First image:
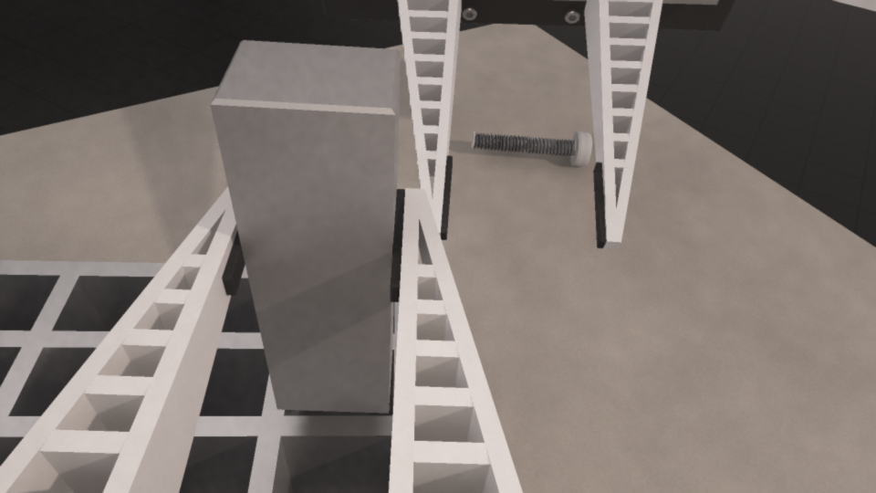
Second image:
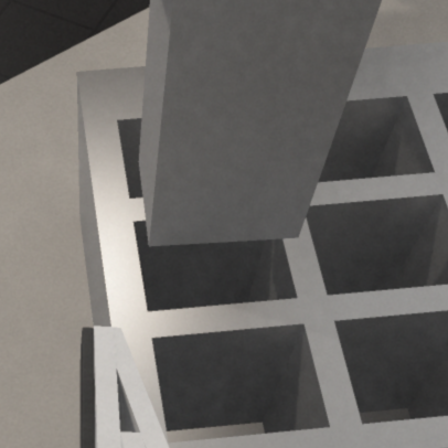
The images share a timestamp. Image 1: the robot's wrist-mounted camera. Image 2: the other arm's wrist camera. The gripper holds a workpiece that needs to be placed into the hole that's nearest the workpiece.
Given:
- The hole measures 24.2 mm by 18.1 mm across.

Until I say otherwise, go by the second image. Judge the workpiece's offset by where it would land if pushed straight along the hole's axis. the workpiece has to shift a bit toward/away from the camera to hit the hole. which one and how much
toward, 4.6 mm
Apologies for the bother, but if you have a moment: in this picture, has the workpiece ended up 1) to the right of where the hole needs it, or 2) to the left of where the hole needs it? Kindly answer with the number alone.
2
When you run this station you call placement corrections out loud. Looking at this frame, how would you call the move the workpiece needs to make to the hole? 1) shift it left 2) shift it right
2
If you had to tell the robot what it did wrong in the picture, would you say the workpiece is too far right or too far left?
I'd say it's too far left.
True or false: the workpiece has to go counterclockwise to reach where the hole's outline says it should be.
True.
